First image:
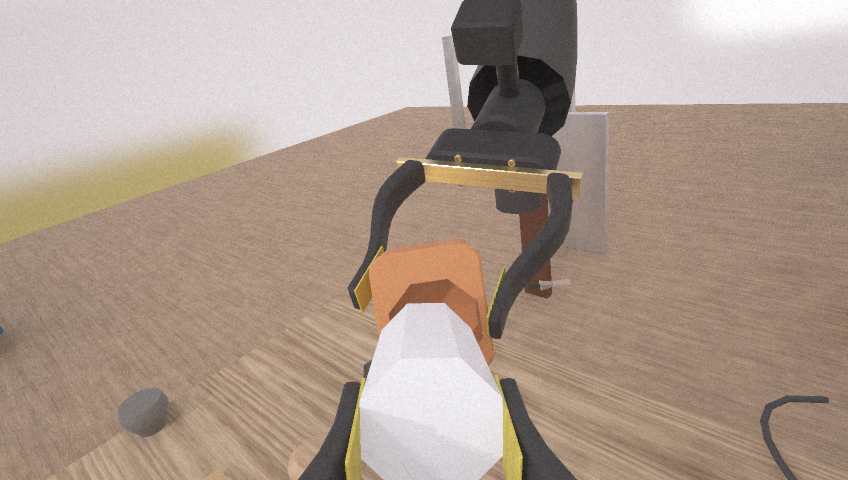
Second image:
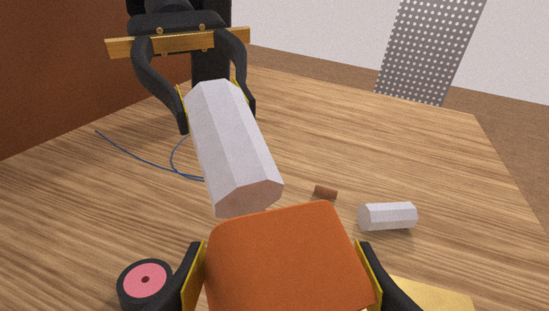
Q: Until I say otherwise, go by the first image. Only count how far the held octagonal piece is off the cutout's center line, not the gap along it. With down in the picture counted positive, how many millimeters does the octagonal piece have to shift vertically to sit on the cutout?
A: -3.0 mm
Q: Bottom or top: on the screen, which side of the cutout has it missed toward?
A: bottom
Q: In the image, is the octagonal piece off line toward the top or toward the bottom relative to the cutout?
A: Toward the bottom
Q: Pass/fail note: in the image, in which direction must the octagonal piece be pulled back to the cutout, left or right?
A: Right
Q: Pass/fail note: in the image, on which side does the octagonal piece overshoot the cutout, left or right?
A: Left
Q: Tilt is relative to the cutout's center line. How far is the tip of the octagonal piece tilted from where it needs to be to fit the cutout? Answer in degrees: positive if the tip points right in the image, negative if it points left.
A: -2.1°
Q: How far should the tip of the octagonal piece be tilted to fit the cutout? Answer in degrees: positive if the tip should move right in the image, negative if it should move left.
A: +2.1°
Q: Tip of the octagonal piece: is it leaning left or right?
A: Left.
